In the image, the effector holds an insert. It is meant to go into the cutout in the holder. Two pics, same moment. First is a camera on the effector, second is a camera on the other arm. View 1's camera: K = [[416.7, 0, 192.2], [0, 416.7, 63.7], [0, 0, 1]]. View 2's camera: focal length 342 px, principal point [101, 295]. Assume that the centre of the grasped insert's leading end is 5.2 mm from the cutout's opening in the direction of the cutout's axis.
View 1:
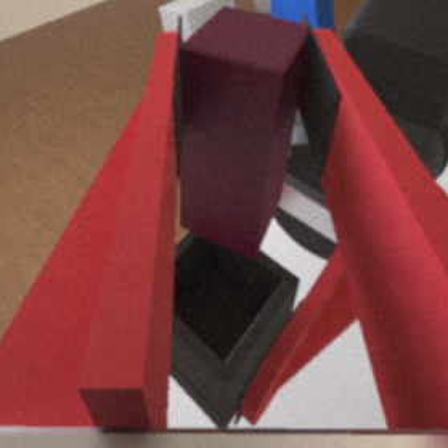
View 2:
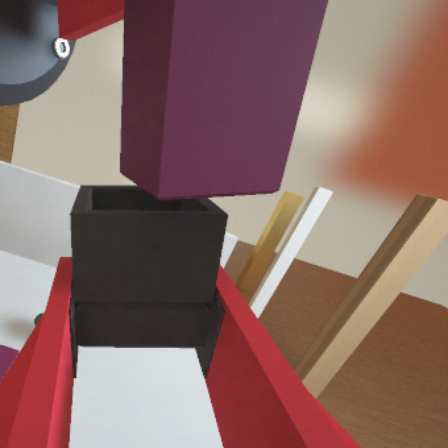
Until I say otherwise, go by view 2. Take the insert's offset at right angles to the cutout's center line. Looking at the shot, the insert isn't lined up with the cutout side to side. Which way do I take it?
Left

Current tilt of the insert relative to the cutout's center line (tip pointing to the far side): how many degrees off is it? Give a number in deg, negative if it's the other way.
2

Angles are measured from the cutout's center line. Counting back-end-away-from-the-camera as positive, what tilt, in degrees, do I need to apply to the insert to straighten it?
2 degrees

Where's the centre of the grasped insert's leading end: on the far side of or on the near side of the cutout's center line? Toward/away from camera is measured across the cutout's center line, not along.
near side

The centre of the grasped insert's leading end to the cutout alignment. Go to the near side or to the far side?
far side

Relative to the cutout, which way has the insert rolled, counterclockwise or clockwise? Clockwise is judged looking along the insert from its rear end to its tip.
counterclockwise

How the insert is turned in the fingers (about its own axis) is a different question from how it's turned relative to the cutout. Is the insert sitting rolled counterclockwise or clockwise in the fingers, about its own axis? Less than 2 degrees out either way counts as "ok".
clockwise

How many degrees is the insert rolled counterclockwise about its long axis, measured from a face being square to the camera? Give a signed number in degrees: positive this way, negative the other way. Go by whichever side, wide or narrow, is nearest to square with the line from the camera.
28

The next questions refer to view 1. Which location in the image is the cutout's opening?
[216, 284]

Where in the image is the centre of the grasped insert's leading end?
[231, 214]

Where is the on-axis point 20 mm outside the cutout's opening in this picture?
[218, 232]

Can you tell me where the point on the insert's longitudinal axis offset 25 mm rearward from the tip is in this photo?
[238, 141]

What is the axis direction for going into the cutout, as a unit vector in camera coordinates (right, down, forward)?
[0.02, 0.82, 0.57]

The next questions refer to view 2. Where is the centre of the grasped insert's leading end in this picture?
[190, 183]

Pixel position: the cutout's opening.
[141, 197]

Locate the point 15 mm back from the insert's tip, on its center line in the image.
[204, 77]

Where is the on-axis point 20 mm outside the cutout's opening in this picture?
[148, 85]

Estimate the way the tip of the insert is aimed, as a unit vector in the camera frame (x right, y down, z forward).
[0.00, 0.87, 0.50]

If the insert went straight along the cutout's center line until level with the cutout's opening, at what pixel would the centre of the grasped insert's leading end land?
[186, 214]

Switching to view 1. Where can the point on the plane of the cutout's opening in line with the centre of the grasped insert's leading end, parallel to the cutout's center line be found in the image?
[230, 227]

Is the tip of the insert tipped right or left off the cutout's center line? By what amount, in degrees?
1 degree left
